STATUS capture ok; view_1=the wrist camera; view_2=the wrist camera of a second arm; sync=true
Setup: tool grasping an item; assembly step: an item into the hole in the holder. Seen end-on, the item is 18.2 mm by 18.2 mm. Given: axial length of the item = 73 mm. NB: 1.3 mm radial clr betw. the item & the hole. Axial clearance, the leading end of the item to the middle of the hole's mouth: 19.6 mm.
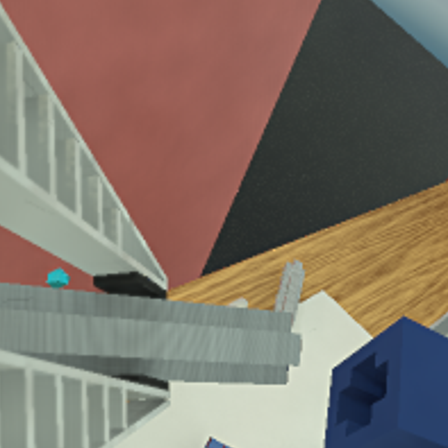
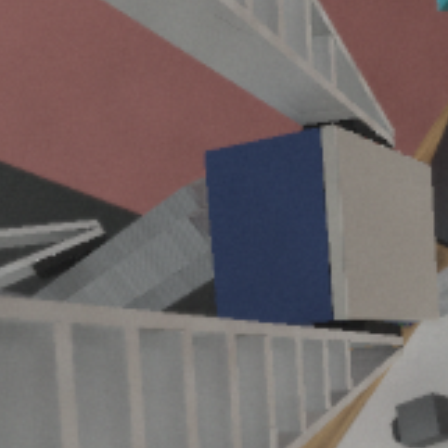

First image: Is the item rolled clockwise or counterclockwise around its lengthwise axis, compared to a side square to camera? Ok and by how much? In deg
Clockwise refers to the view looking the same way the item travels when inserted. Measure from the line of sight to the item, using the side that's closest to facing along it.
0°
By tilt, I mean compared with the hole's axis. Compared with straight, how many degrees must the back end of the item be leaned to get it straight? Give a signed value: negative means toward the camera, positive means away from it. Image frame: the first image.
+12°
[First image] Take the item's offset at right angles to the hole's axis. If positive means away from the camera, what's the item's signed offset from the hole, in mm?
+12 mm
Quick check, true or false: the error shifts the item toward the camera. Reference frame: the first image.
False
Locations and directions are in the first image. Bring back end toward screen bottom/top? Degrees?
Toward screen top, 16°
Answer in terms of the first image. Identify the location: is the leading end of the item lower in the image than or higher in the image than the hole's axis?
Higher
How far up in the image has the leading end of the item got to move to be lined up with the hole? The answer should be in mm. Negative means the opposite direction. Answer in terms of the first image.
-3
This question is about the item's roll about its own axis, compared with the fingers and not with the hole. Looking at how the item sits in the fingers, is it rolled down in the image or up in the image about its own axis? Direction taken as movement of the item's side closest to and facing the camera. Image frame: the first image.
Down
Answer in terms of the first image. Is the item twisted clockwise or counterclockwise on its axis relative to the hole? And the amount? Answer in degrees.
28° clockwise
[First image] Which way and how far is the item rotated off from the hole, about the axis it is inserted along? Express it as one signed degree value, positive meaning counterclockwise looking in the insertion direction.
-28°
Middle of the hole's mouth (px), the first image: (360, 394)
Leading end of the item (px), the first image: (283, 349)
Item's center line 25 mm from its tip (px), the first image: (194, 343)
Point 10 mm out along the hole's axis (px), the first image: (327, 380)
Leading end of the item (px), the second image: (224, 217)
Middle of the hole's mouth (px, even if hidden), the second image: (272, 249)
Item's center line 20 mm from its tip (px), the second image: (165, 257)
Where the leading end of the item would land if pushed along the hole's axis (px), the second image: (296, 205)
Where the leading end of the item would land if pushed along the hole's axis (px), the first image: (345, 375)
